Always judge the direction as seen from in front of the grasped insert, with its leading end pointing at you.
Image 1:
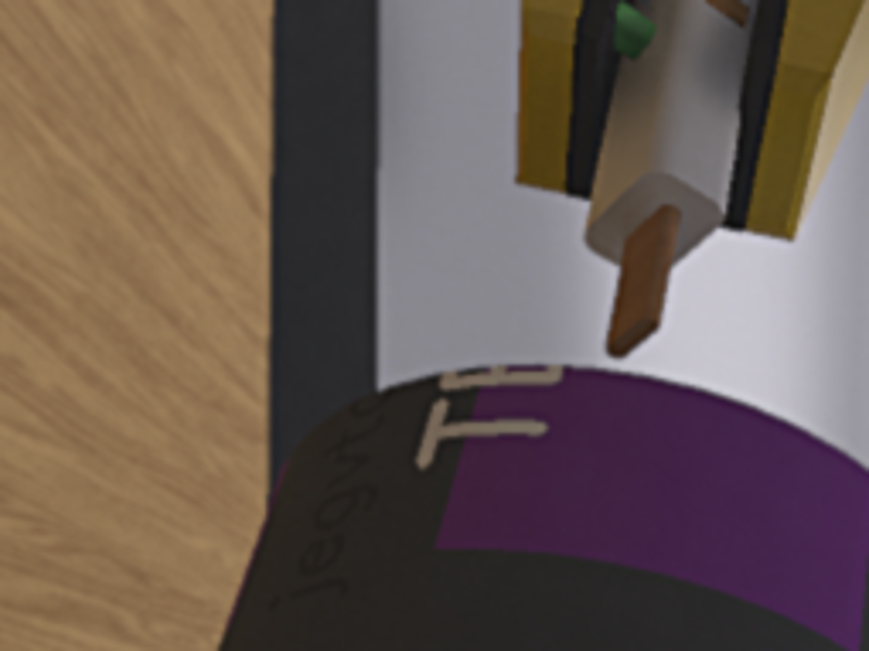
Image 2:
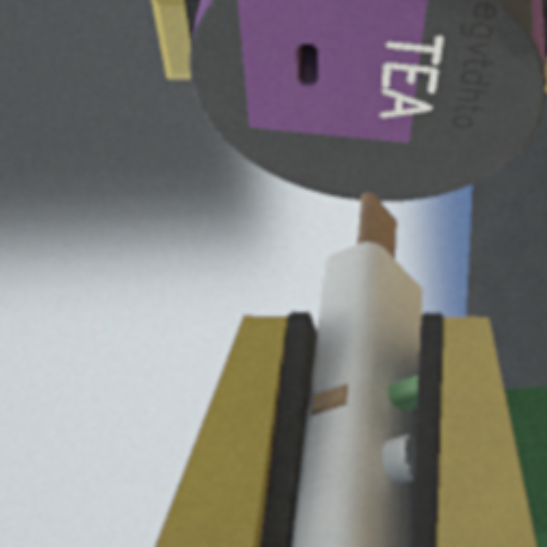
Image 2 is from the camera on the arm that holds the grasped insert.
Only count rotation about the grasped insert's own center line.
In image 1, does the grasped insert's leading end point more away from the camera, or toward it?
Toward
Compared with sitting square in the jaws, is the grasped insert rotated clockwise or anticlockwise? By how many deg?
29° clockwise
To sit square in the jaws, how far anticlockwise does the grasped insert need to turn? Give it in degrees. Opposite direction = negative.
29
